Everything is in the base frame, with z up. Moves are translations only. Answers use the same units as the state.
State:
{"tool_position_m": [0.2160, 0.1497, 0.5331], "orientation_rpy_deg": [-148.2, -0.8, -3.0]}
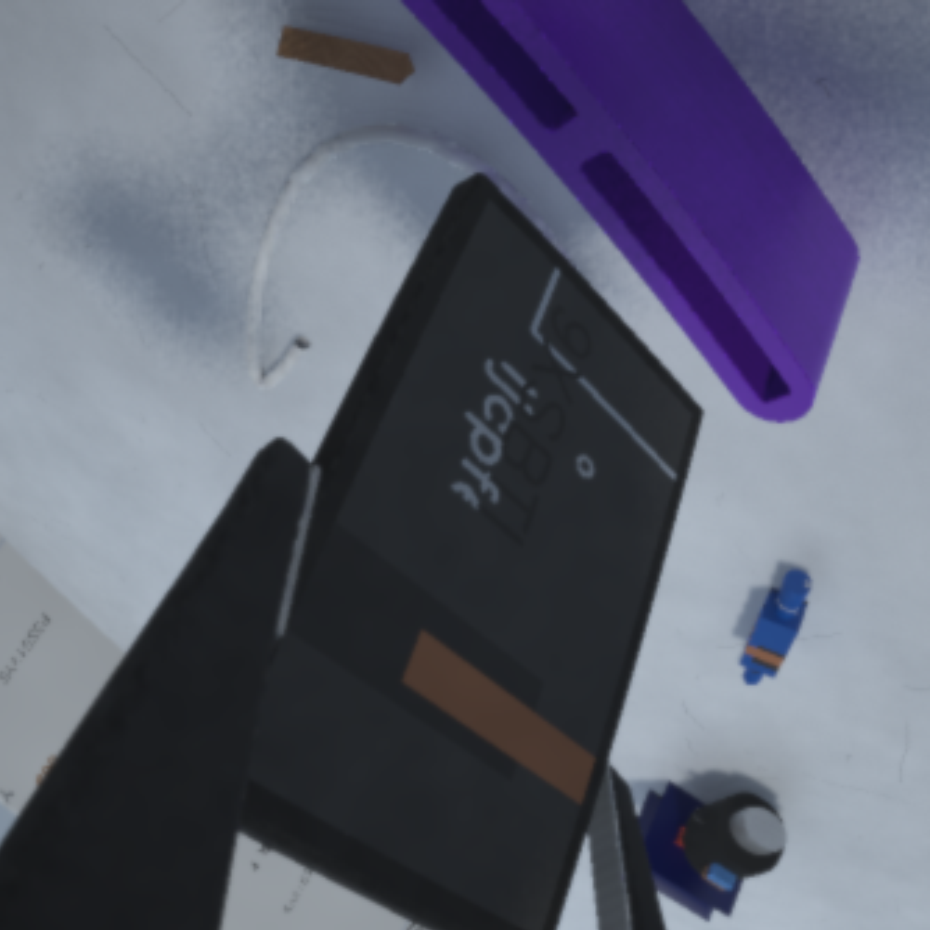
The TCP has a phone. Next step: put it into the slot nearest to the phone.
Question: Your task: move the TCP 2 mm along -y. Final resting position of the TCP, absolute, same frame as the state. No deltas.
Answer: [0.2160, 0.1477, 0.5331]
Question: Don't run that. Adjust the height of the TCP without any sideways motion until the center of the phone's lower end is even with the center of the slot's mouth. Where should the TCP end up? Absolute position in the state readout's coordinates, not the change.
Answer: [0.2160, 0.1497, 0.5034]
